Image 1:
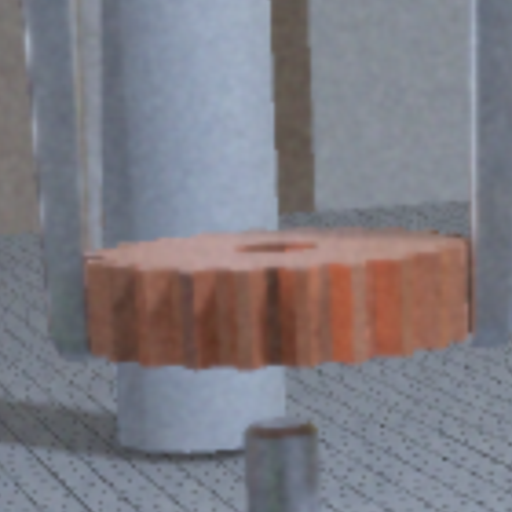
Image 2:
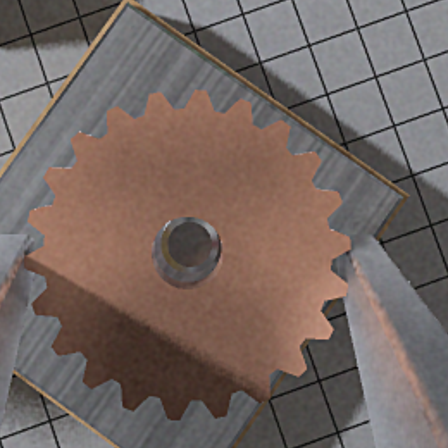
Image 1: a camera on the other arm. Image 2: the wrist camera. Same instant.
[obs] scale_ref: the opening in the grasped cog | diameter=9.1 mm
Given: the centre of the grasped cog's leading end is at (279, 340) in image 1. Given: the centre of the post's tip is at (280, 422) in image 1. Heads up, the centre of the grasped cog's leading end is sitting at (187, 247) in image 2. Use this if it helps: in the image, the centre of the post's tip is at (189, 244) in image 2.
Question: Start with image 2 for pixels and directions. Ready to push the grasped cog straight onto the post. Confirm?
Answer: Yes. It's lined up and straight, so push it straight on.
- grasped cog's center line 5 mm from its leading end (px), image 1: (278, 292)
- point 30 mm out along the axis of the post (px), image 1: (268, 131)
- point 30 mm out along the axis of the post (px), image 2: (190, 261)
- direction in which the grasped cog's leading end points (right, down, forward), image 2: [0.00, 0.10, 0.99]
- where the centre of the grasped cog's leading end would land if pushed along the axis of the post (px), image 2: (187, 243)
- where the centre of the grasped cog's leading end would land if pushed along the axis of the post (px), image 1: (283, 422)
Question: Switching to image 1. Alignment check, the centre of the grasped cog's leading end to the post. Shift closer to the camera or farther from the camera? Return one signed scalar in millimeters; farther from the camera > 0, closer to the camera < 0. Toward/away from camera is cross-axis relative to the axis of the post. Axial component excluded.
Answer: 0
